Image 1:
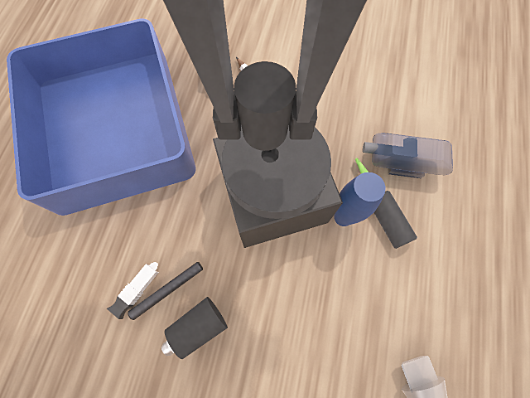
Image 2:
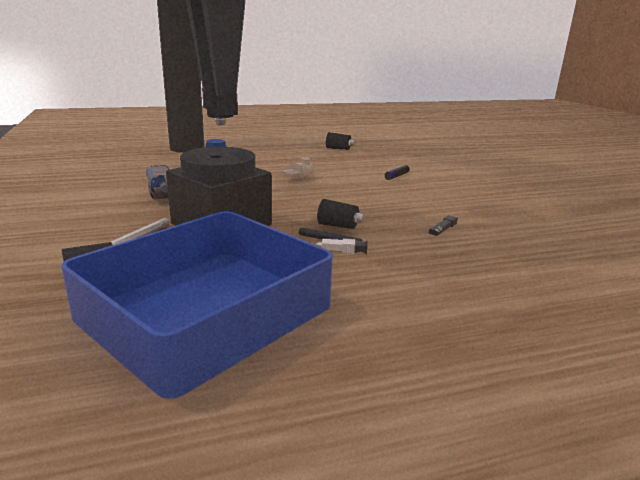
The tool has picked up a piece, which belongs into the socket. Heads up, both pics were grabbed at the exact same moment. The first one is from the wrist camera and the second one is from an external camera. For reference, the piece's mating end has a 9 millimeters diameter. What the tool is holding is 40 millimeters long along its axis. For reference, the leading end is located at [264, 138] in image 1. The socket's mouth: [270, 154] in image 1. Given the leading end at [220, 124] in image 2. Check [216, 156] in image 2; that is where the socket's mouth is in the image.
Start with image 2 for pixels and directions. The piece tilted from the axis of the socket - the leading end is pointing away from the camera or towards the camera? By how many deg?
0.0 deg
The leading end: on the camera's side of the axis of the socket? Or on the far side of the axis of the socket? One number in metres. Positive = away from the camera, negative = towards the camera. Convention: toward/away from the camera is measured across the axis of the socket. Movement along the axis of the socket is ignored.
-0.001
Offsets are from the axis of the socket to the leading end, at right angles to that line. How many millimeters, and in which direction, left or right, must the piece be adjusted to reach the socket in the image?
5 mm, left
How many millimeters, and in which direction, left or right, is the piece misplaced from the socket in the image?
5 mm, right
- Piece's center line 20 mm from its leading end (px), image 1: [264, 115]
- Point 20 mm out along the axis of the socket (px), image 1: [270, 137]
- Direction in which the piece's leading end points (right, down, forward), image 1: [0.00, 0.32, 0.95]
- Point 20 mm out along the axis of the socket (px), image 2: [214, 133]
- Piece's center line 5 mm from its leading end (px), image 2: [220, 118]
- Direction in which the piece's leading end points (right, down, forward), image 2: [-0.03, 0.91, 0.41]
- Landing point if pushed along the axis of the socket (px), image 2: [222, 156]
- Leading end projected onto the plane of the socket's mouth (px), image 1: [264, 161]
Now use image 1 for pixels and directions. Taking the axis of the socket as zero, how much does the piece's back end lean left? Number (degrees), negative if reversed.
0.0
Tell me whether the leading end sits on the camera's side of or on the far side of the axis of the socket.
Camera's side
